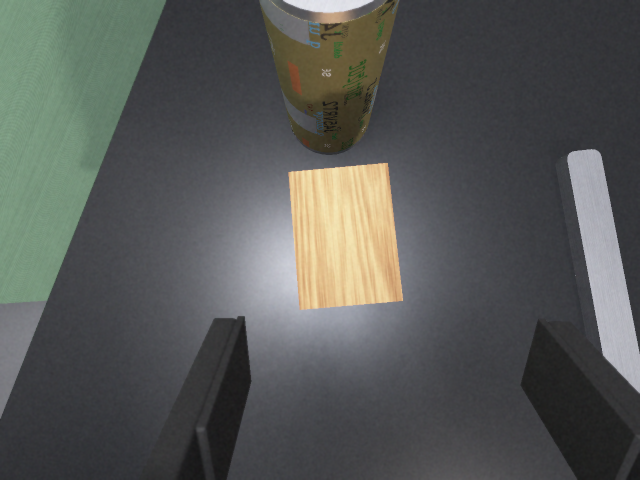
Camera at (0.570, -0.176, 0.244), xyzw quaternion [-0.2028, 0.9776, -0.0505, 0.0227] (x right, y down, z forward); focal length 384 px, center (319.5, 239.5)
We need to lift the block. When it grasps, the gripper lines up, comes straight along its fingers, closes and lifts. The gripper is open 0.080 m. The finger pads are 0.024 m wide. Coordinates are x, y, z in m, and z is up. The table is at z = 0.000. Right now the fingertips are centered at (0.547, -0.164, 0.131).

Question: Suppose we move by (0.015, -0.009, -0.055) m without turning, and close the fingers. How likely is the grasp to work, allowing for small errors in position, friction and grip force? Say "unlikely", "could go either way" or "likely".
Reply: unlikely
